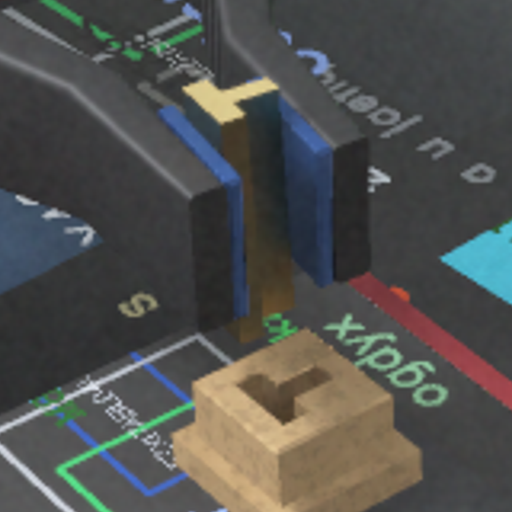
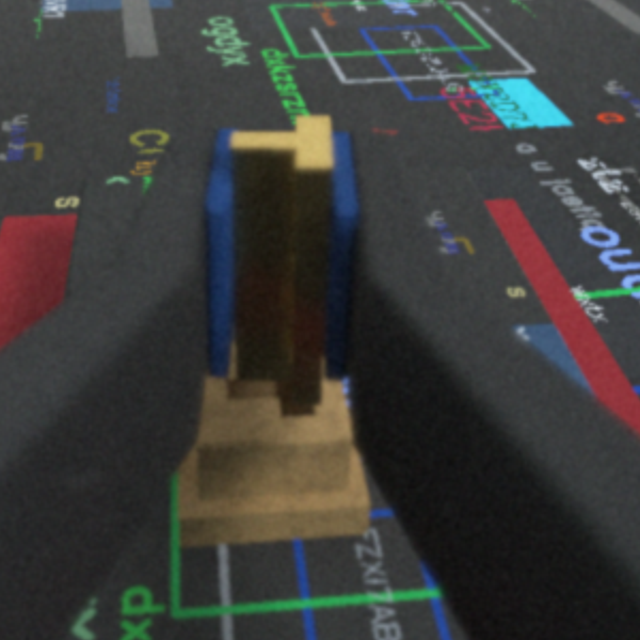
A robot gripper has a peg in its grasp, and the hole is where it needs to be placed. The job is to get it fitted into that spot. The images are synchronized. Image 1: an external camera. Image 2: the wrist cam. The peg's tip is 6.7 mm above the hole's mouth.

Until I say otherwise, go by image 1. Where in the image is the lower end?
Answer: [256, 313]
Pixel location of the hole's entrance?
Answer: [292, 386]
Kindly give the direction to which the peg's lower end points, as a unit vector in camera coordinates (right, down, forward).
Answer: [-0.01, 0.73, 0.68]
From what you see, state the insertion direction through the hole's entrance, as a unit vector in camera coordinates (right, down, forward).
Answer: [-0.03, 0.70, 0.71]
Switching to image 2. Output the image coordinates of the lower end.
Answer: [278, 372]
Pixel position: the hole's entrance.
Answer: [268, 386]
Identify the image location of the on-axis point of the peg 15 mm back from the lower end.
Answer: [280, 247]
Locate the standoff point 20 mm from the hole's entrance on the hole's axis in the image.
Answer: [272, 226]
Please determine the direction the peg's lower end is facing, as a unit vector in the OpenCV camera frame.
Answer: [-0.01, 0.85, 0.52]
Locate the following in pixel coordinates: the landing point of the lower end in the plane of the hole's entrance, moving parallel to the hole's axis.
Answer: [276, 423]
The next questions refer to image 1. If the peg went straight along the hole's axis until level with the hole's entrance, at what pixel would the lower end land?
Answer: [260, 364]
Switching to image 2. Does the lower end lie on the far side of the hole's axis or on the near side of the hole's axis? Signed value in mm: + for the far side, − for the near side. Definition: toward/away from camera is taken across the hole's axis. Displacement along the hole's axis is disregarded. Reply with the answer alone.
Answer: -5
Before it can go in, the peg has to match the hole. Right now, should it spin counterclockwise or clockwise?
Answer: counterclockwise
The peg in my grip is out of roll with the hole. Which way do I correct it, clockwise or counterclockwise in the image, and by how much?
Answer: Counterclockwise, by 7°.
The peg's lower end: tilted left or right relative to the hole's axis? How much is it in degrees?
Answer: 1° right
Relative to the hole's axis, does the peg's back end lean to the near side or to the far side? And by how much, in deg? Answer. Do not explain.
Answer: 3° to the near side
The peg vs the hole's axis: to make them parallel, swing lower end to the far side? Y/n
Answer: no
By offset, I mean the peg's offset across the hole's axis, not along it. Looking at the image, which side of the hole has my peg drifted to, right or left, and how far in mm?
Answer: Right, 1 mm
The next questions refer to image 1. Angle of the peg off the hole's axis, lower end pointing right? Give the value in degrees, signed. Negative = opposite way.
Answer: 0
